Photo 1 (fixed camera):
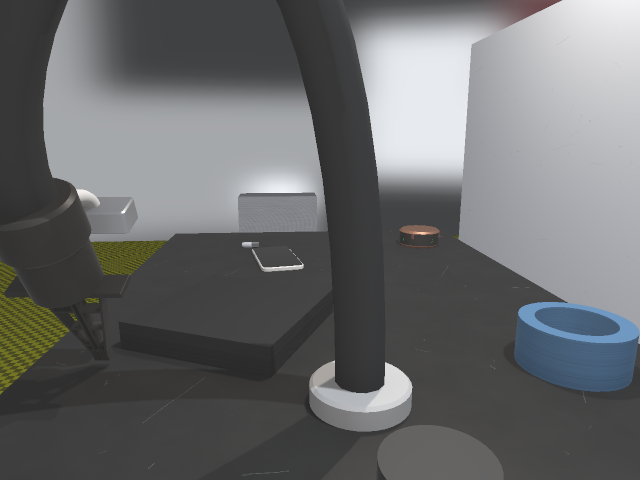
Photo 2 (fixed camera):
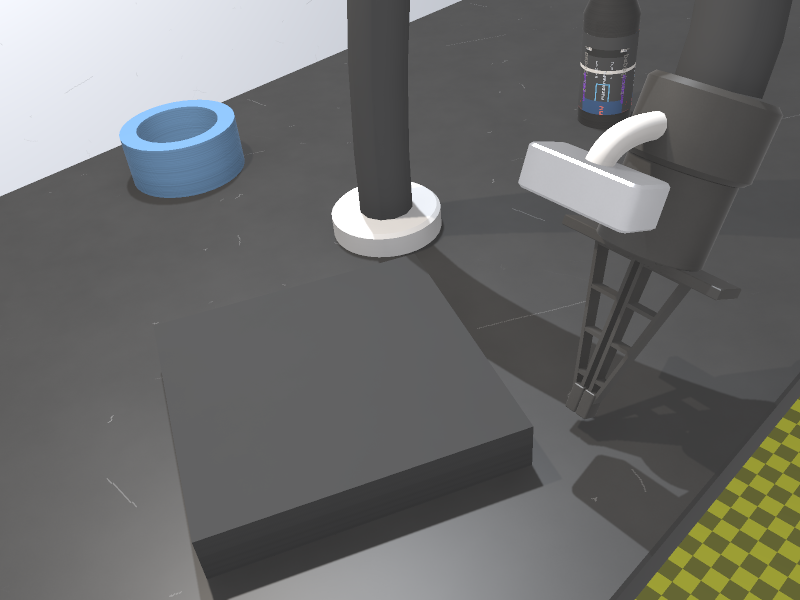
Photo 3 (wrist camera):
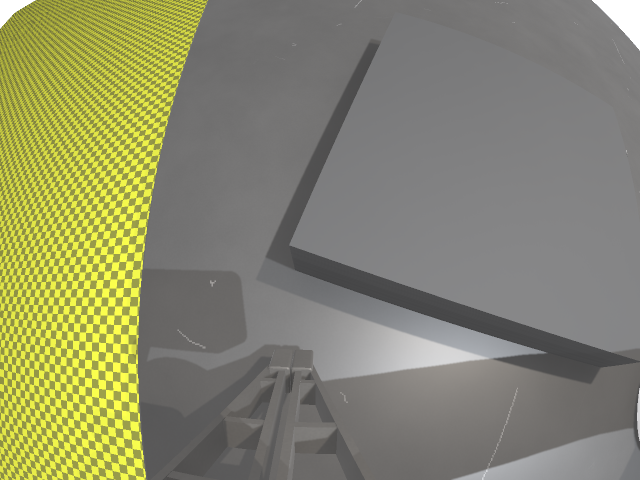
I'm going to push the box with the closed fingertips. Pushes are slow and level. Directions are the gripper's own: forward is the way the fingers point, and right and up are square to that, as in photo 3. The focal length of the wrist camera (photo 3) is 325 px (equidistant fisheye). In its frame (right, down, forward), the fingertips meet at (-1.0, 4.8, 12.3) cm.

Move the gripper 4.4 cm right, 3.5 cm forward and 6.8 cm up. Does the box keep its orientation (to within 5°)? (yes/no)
no

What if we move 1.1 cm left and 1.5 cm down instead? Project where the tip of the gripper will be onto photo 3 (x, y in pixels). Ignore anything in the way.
(268, 390)
